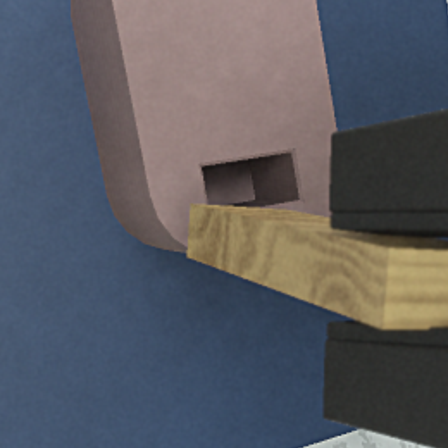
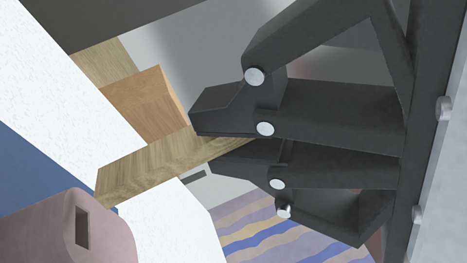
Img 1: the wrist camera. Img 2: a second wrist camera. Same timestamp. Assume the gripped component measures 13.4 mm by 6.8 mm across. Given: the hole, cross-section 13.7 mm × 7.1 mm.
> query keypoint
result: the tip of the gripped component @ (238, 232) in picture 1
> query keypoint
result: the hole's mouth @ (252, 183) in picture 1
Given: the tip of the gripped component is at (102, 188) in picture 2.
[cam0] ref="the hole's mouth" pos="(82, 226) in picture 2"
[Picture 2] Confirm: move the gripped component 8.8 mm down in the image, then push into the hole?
No. Swing the gripped component's rear end 2° down in the image and 3° away from the camera, pivoting on its tip. Turn it 13° counterclockwise, as seen from its rear end. Then make that move, and push it straight in.
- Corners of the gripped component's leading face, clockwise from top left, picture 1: (190, 203), (288, 209), (284, 260), (186, 256)
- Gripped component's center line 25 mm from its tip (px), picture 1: (320, 254)
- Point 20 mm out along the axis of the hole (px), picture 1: (309, 181)
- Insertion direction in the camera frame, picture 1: [-0.52, -0.07, 0.85]
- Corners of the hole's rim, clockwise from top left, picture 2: (76, 204), (88, 212), (89, 249), (76, 242)
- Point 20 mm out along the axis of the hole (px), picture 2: (140, 201)
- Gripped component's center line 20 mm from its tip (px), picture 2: (157, 162)
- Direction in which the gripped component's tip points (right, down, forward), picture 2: [-0.90, 0.43, 0.00]
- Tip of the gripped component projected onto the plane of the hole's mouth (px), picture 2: (72, 201)
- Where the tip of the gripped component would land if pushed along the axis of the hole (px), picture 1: (213, 230)
